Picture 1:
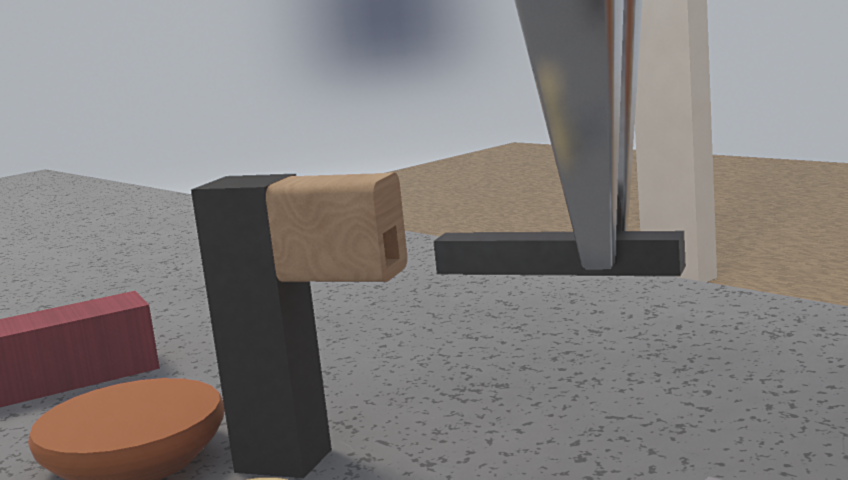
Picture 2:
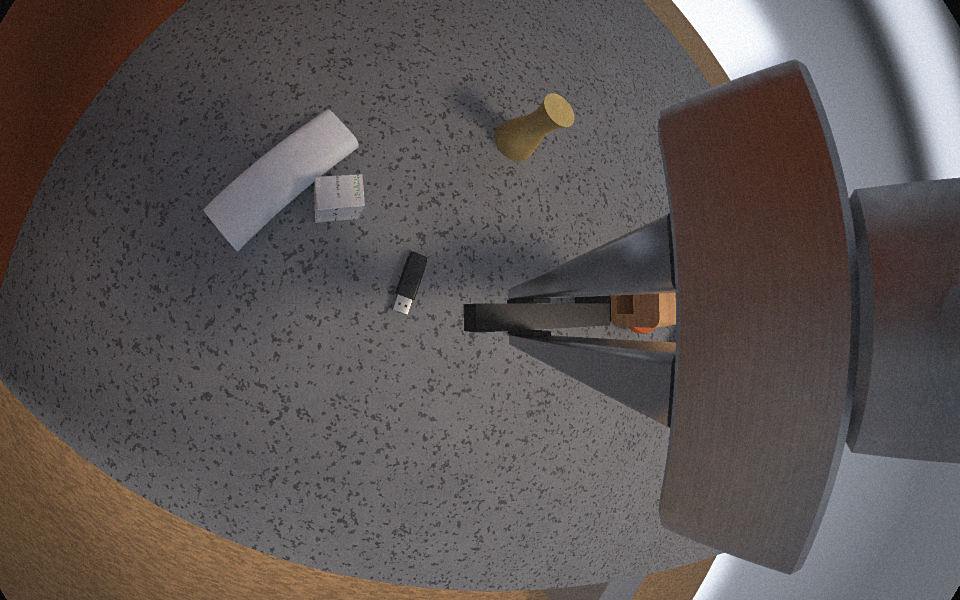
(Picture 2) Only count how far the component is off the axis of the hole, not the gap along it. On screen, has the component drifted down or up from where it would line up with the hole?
Down
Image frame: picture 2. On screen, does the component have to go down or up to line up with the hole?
Up
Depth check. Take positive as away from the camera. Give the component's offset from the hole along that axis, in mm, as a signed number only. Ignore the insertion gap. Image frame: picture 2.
+5.1
